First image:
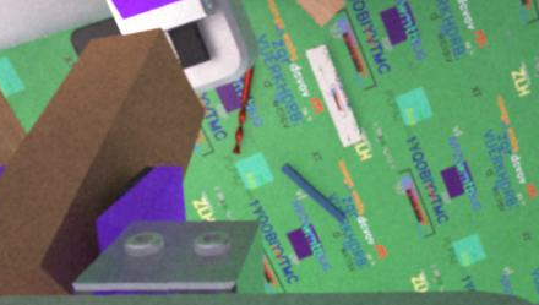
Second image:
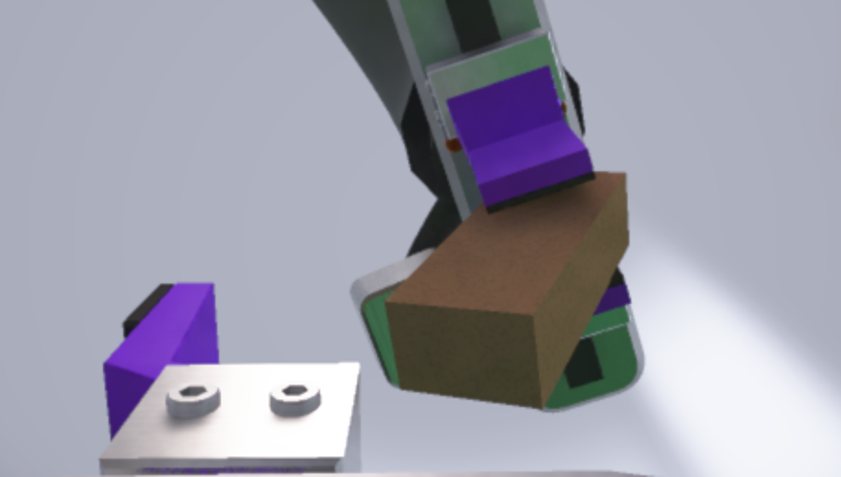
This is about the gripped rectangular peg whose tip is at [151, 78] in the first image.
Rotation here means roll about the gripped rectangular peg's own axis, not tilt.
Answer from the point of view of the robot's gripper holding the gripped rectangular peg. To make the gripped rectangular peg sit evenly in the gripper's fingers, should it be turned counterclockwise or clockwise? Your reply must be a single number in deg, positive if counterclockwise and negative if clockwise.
-12.0

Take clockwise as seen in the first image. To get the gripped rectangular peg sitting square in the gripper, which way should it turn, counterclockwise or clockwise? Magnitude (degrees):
12.0° clockwise

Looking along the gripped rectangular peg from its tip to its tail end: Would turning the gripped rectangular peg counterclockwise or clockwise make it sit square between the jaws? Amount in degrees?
12.0° counterclockwise

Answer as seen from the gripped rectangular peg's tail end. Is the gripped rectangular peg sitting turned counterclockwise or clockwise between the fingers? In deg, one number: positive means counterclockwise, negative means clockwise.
12.0
